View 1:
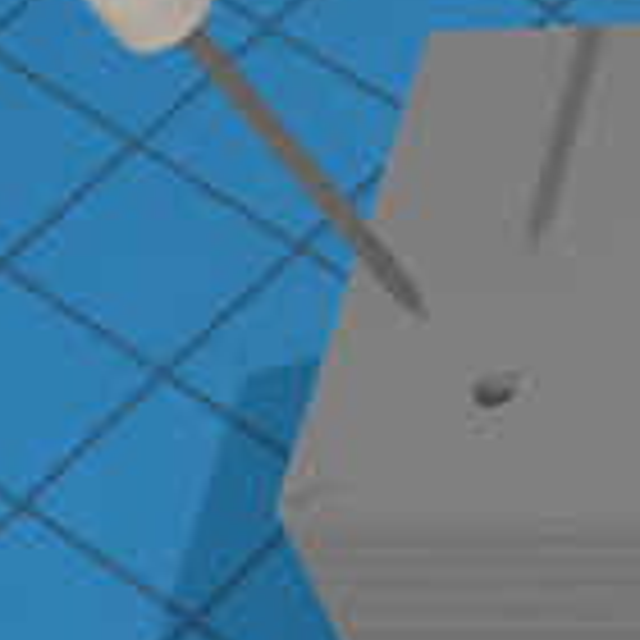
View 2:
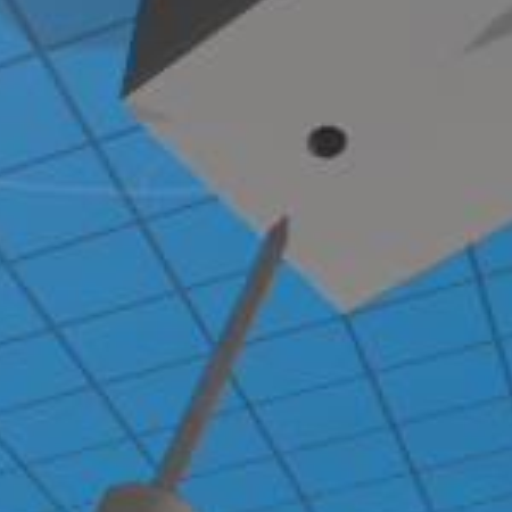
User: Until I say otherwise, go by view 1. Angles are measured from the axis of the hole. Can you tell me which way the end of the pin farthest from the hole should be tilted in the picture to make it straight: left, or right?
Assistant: Right

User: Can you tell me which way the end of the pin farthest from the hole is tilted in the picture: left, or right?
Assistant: Left

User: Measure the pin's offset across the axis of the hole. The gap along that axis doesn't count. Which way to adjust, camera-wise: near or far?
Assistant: Far.

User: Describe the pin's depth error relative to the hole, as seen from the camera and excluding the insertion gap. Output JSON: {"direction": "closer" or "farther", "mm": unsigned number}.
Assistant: {"direction": "closer", "mm": 0.6}

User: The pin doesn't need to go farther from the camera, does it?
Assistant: Yes, it does.

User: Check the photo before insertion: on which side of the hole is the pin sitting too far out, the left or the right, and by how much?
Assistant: The left, 2.6 mm

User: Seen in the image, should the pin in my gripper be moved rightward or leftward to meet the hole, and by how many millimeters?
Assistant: Rightward, 2.6 mm

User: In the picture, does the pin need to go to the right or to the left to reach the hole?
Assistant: It needs to go to the right.
